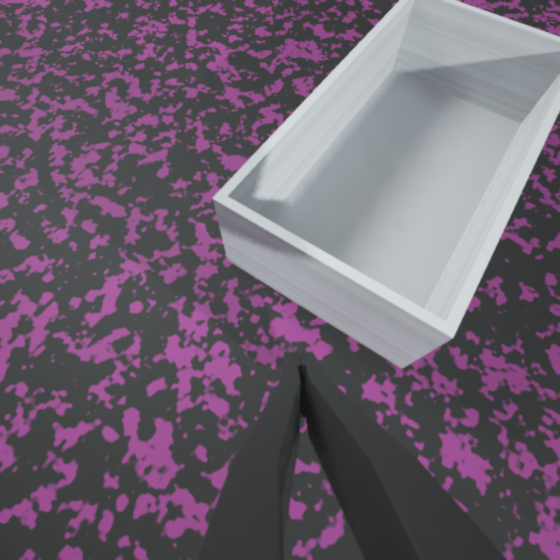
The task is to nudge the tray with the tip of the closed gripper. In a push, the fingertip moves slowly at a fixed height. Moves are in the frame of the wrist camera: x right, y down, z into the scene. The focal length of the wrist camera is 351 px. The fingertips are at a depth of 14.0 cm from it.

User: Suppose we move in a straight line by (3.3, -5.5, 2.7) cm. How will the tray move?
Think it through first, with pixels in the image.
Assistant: The push goes from (298, 376) to (364, 243).
In the image, it goes mostly up.
The center of mass is at (403, 163).
The push's line passes through the center of mass.
Pushing up, through the center of mass, slides it with almost no turn.
Answer: It slides along with almost no turn.

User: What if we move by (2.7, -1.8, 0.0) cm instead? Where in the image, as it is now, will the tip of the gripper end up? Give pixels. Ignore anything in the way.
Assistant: (366, 329)

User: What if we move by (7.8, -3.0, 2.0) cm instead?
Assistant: (467, 297)
